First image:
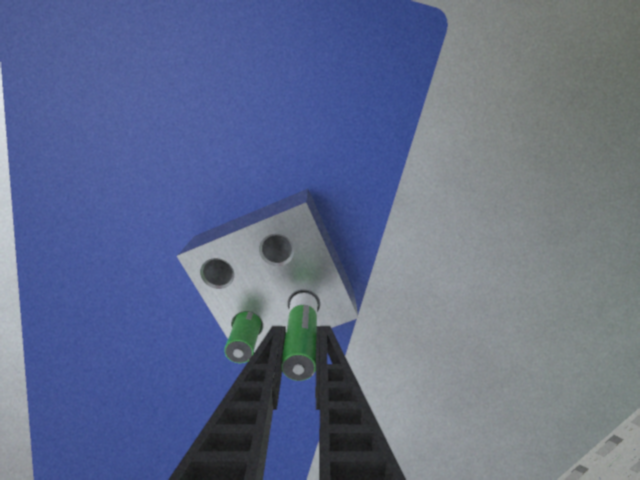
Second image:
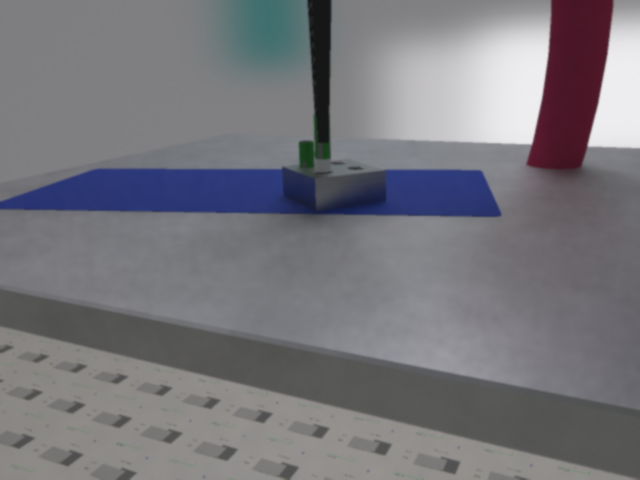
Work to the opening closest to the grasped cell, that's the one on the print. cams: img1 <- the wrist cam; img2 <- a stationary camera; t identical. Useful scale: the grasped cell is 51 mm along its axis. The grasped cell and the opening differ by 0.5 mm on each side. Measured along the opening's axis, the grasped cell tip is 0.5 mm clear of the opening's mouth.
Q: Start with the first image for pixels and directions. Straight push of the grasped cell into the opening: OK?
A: Yes. It's lined up and straight, so slide it straight in.

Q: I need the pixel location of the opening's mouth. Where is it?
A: [303, 304]

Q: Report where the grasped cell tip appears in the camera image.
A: [303, 304]

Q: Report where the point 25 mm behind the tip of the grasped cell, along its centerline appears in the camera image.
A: [301, 332]

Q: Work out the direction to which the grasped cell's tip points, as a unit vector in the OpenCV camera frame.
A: [0.00, -0.38, 0.93]

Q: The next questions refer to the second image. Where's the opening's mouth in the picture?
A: [323, 171]

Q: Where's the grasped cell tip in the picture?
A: [323, 171]

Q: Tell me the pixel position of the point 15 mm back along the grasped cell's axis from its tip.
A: [322, 154]

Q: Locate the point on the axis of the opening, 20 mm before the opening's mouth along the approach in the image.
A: [322, 149]

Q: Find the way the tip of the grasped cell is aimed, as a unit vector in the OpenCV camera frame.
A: [0.03, 0.96, 0.29]

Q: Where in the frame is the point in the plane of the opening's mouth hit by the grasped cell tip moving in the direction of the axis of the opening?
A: [323, 171]

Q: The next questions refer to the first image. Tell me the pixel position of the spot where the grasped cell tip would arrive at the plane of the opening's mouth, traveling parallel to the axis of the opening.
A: [303, 304]
